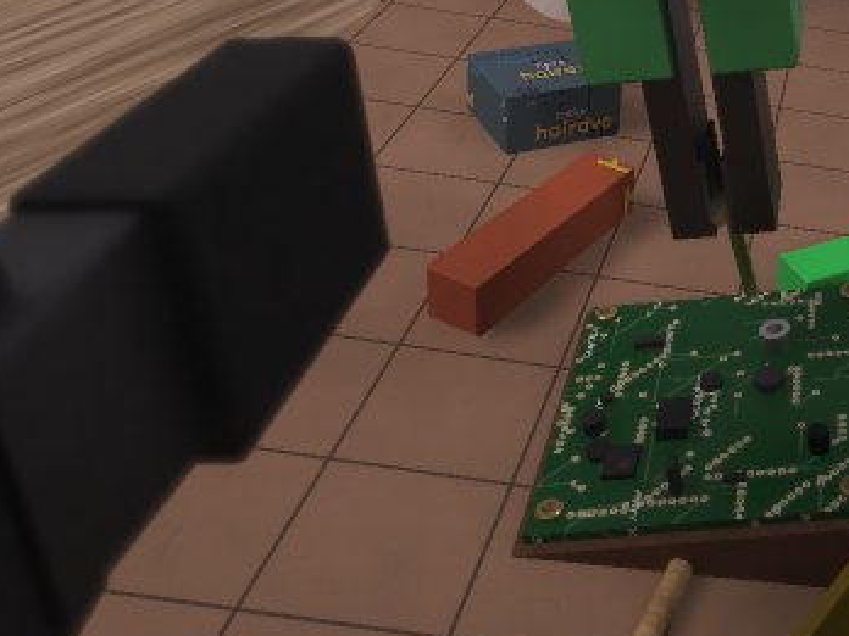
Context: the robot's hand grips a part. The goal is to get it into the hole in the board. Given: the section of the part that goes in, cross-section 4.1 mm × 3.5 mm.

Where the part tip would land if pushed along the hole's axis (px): x=756, y=318

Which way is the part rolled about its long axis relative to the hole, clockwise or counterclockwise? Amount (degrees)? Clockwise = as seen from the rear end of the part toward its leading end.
Unclear from this view: somewhere between 54° clockwise and 7° counterclockwise. I'd look again from closer, or from another side.
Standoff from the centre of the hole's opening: 8 mm
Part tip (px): x=752, y=294

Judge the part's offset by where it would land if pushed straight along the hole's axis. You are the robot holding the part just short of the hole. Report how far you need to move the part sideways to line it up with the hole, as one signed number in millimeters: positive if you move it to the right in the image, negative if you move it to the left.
+4 mm

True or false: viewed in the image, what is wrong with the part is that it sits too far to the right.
False
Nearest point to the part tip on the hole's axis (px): x=770, y=303

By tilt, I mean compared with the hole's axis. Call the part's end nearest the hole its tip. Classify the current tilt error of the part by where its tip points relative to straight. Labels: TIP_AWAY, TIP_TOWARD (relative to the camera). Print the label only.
TIP_AWAY

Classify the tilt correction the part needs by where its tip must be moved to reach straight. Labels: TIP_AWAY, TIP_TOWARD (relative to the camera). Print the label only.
TIP_TOWARD
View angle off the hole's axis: 53°
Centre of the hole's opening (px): x=774, y=328

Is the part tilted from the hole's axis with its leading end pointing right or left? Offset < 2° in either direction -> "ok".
Right

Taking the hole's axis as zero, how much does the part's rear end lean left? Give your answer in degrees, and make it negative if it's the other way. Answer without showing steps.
3

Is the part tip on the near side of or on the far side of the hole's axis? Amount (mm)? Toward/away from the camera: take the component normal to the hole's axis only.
6 mm to the far side

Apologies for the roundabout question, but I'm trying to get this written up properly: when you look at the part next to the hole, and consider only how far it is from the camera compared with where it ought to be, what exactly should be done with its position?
Move it closer to the camera
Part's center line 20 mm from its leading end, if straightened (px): x=741, y=230
